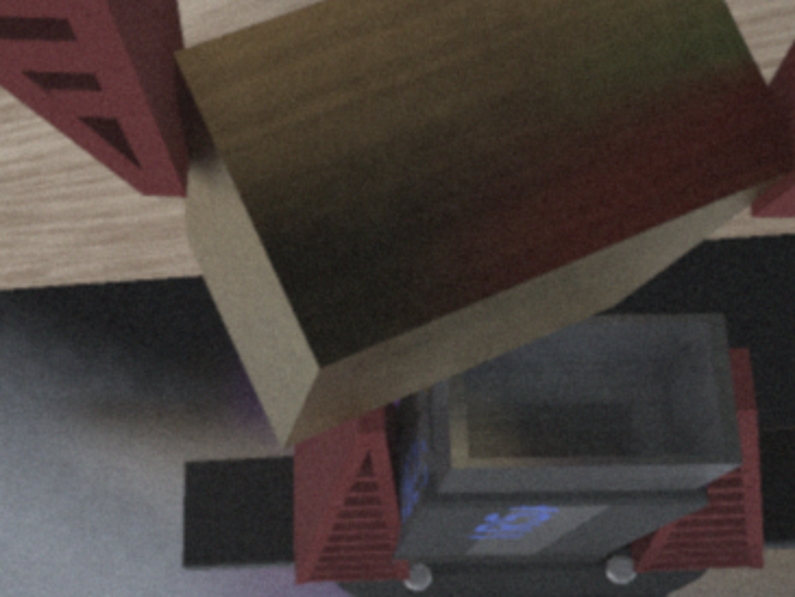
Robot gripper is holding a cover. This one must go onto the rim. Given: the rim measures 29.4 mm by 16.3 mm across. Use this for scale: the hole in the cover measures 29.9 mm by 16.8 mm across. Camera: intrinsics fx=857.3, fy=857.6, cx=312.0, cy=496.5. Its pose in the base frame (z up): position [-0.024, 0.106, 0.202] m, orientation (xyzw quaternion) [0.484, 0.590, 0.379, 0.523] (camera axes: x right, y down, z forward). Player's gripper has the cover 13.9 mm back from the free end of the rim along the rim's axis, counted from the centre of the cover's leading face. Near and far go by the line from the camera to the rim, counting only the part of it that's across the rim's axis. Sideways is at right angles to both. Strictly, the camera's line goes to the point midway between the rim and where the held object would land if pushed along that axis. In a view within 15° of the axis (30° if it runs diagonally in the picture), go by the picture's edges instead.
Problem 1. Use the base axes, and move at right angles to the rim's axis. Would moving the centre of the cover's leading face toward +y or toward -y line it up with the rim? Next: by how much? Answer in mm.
21.1 mm +y

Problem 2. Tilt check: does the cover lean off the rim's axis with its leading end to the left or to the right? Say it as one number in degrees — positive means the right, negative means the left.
-9

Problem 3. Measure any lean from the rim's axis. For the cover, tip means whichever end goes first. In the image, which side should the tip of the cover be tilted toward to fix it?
Right

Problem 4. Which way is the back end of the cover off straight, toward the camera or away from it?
Toward the camera, by 2°.

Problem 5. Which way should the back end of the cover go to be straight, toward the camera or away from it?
Away from the camera, by 2°.

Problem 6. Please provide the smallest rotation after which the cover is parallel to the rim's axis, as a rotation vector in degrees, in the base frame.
[0, -4, 8]

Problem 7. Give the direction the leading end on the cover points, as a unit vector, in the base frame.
[0.99, -0.14, -0.02]

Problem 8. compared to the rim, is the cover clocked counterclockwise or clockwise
counterclockwise

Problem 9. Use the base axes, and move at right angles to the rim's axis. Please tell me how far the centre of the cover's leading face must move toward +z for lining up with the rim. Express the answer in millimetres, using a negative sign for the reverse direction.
0.3

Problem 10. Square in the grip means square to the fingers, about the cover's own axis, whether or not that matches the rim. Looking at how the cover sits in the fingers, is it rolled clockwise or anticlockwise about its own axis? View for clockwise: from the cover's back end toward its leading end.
anticlockwise
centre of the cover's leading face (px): x=404, y=275
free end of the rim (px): x=590, y=389
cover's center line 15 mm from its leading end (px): x=450, y=197
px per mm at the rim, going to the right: 9.9
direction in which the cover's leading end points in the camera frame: [-0.11, 0.12, 0.99]
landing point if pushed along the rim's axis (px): x=391, y=338
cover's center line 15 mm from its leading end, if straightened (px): x=425, y=176
